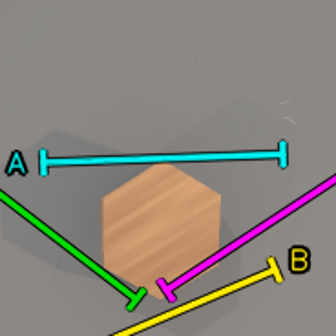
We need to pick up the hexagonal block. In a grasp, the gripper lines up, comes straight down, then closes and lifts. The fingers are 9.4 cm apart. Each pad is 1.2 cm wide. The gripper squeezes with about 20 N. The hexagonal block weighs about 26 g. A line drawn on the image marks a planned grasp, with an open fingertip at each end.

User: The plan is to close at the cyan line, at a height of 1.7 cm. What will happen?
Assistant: It slips out as the fingers close.
